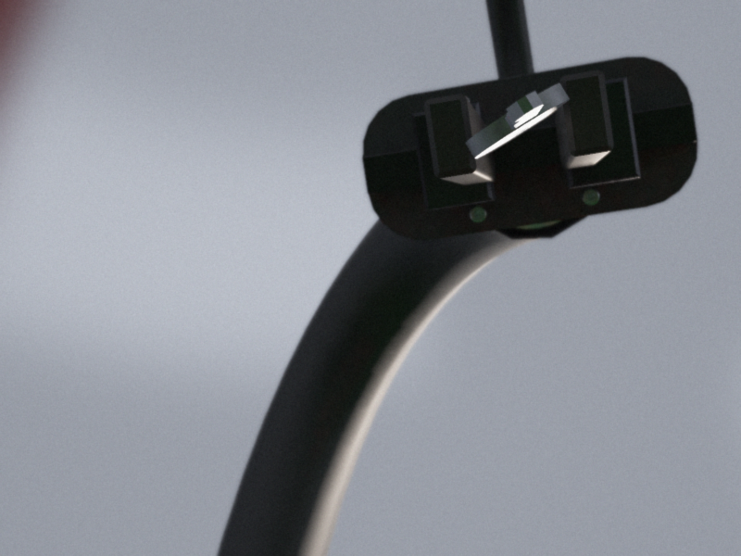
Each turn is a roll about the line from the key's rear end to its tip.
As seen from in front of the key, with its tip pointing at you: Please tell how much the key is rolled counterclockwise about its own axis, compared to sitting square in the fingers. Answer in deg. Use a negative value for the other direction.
23
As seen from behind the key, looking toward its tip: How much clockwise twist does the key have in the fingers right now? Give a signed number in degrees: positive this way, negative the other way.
23
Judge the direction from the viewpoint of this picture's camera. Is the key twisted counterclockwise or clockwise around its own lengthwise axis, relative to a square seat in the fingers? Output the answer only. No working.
counterclockwise
